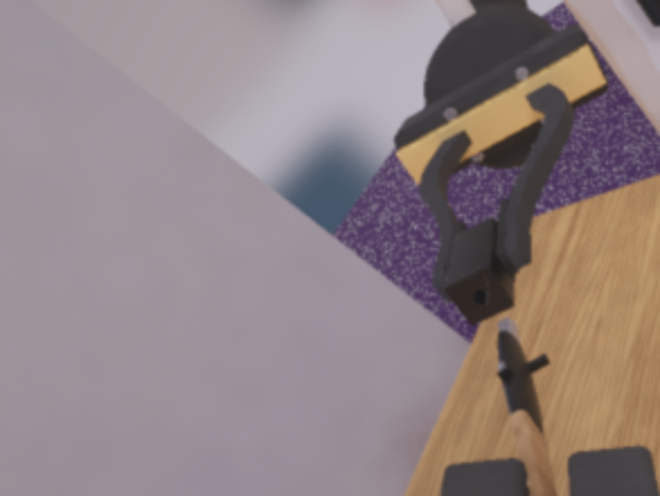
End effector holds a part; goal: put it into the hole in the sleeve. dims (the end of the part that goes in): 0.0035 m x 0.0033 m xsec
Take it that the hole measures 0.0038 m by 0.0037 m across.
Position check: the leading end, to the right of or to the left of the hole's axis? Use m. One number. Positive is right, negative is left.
0.0055

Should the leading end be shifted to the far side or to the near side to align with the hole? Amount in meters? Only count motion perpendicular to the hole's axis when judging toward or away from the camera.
Far side, 0.0042 m

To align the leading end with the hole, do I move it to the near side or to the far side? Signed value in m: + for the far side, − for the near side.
0.0042

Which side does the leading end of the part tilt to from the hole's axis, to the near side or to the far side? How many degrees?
Far side, 5.2°

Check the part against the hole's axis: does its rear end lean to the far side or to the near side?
Near side

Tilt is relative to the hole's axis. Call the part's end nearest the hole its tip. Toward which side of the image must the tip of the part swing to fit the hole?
Right

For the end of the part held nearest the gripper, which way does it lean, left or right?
right

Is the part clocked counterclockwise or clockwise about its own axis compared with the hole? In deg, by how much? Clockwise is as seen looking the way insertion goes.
Hard to tell from this view: somewhere between 35.0° clockwise and 4.0° counterclockwise. A closer look or another angle would help.
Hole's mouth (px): (479,297)
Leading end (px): (506,325)
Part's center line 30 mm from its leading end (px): (532,446)
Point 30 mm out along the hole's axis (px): (468,403)
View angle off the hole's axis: 35.0°
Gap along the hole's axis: 0.0143 m
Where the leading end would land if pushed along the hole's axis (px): (507,282)
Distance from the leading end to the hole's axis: 0.0069 m
